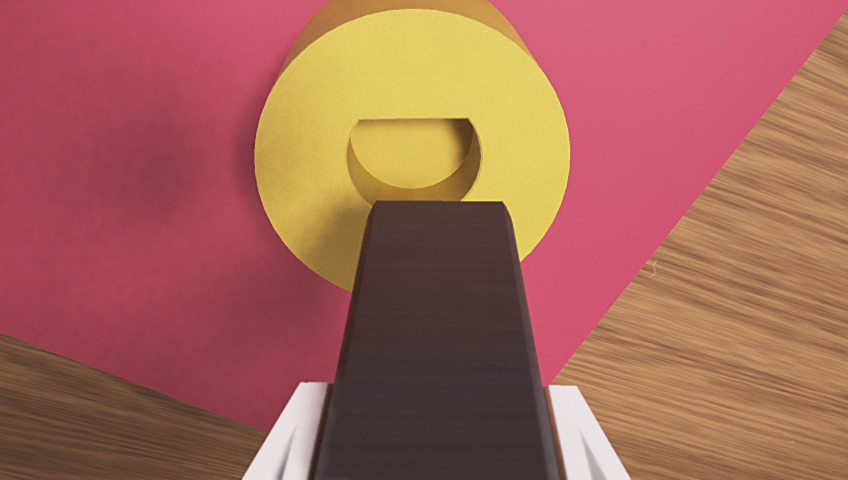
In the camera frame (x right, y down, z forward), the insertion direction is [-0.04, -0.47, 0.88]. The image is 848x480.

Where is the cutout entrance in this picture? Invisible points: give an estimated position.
(413, 159)
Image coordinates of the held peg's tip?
(439, 236)
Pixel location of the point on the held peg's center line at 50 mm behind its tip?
(437, 408)
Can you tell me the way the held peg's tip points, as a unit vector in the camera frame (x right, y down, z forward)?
[0.02, -0.47, 0.88]
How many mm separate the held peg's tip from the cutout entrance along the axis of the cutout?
39.7 mm
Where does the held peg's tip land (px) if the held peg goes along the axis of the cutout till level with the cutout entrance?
(429, 159)
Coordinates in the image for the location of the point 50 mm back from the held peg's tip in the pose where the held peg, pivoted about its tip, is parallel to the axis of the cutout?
(461, 408)
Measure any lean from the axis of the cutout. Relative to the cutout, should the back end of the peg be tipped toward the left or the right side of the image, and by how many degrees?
Toward the right side, 4 degrees
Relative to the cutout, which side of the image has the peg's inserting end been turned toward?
Right
